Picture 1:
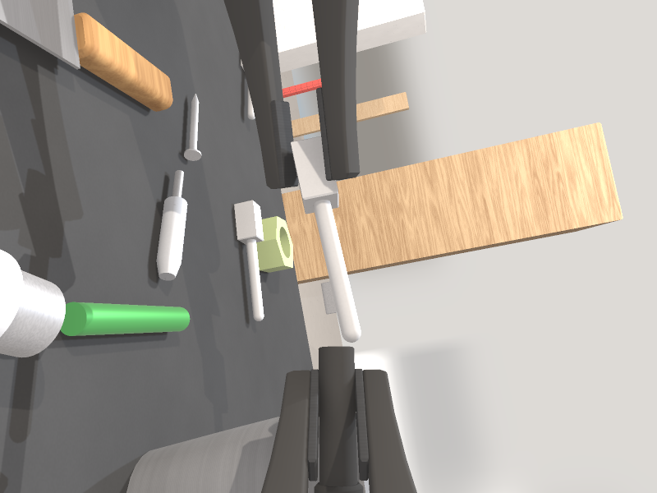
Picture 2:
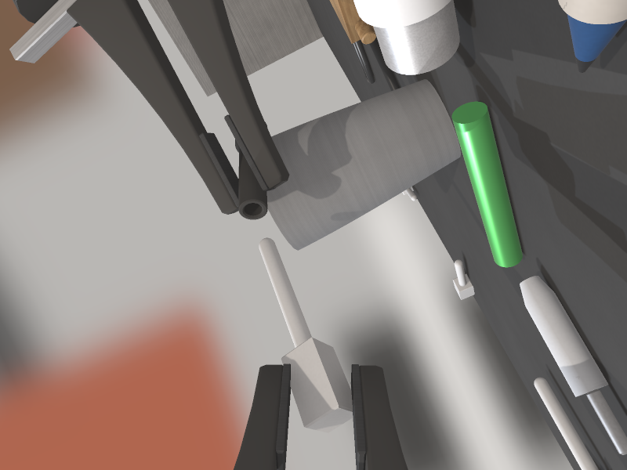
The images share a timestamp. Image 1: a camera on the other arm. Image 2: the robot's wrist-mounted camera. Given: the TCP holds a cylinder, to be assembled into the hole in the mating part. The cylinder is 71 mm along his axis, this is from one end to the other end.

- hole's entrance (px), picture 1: (336, 347)
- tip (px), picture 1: (353, 341)
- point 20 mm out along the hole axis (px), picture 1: (335, 277)
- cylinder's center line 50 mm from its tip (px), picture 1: (320, 198)
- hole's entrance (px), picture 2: (253, 210)
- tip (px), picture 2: (264, 240)
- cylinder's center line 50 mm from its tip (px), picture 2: (309, 357)
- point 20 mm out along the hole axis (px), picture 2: (254, 254)
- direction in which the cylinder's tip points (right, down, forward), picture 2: [-0.32, -0.70, 0.64]
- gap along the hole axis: 2 mm
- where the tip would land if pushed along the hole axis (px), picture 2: (264, 235)
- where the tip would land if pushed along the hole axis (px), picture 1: (353, 349)
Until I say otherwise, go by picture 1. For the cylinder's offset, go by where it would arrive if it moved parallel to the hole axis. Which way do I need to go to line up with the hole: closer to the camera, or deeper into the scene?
Closer to the camera.
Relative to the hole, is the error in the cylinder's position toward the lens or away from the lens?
Away from the lens
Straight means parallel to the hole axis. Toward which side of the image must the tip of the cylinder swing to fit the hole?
Left
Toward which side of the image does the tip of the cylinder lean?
Right
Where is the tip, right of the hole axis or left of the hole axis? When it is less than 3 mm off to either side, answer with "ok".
right
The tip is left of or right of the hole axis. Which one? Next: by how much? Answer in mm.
right, 5 mm
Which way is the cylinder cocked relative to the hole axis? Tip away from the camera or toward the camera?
toward
